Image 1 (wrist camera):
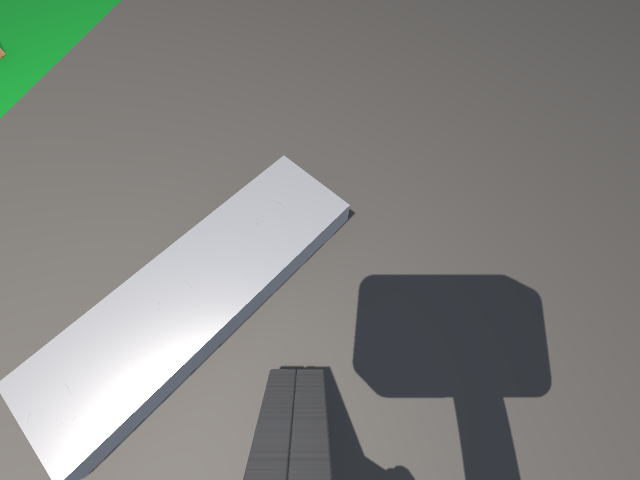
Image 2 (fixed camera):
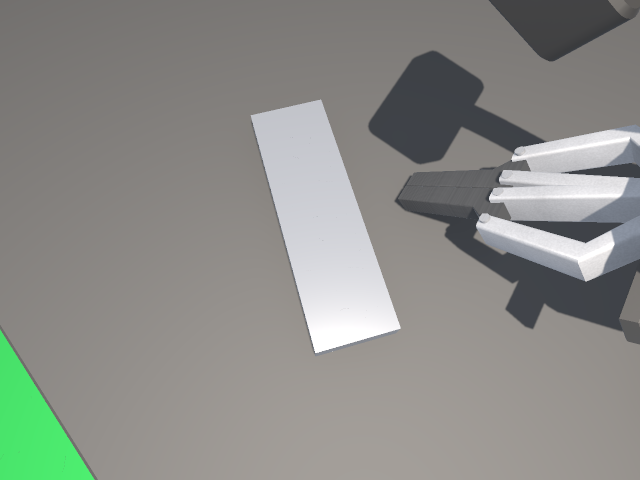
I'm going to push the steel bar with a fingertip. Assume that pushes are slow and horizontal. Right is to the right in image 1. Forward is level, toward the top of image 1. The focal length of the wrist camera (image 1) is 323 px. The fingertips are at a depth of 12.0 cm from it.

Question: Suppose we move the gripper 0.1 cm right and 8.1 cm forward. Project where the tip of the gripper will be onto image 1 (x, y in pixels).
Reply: (305, 198)

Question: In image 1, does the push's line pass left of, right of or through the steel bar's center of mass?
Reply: Right of it

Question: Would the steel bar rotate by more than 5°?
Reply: Yes

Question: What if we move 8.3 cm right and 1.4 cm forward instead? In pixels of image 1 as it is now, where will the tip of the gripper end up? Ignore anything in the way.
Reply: (508, 343)
